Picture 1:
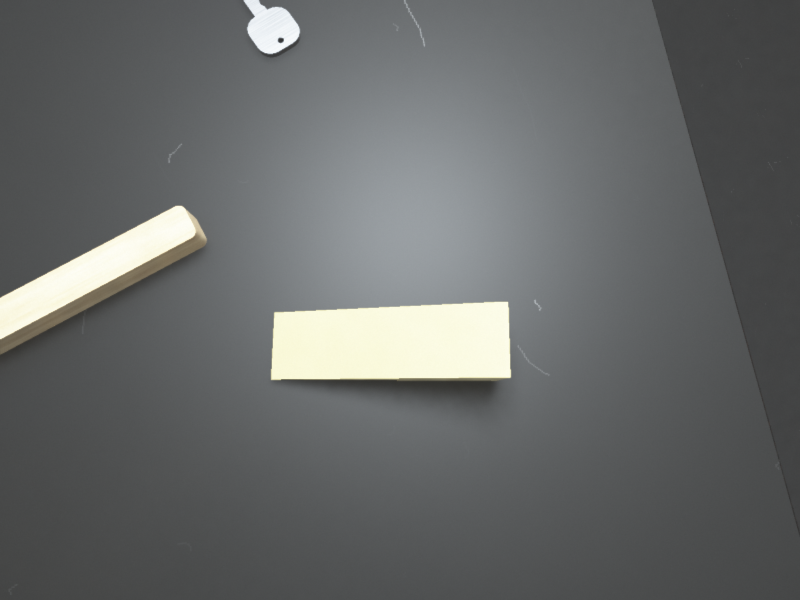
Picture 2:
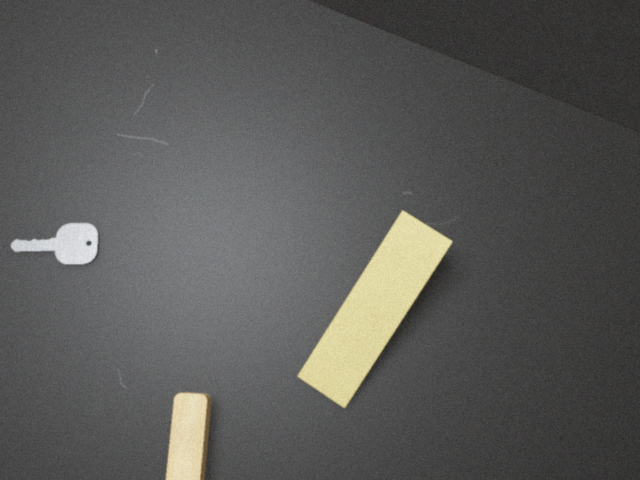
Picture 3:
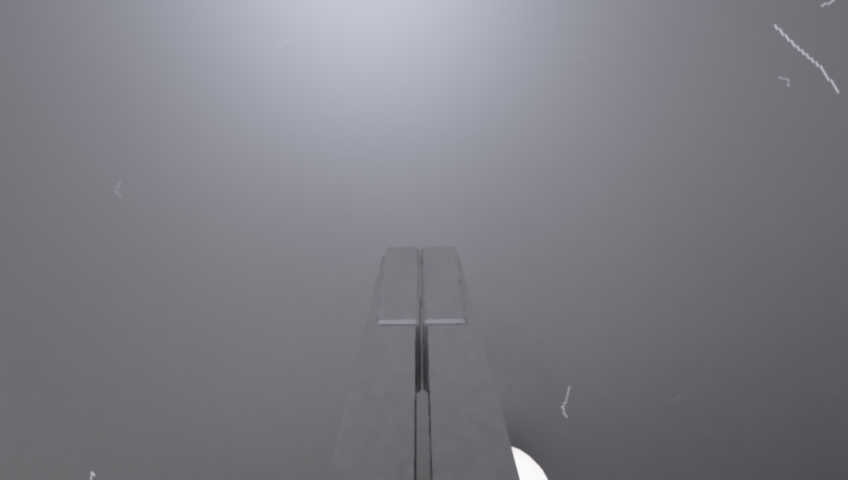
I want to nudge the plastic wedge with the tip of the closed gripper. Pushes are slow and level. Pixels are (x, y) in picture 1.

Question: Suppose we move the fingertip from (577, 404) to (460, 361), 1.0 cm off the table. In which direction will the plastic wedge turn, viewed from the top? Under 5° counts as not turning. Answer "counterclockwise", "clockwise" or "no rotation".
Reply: no rotation
